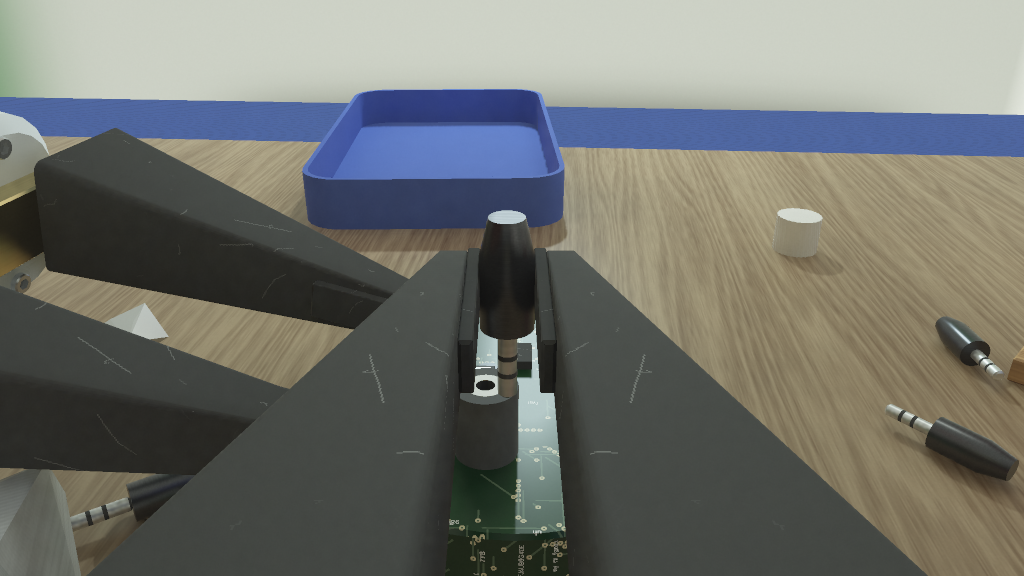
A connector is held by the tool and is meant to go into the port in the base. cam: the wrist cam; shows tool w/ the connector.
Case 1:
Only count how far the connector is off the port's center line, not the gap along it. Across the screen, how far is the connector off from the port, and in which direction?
4.0 mm to the right
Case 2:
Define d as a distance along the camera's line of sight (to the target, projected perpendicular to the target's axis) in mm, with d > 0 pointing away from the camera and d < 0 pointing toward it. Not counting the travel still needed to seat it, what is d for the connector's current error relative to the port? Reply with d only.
-7.4
